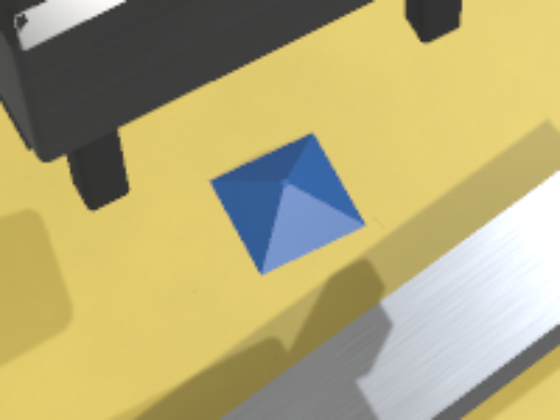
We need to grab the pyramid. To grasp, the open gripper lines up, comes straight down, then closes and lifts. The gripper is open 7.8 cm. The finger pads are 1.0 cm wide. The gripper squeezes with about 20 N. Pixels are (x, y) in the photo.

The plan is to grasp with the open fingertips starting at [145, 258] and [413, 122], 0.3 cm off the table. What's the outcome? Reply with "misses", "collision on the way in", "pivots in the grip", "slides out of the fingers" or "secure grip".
slides out of the fingers
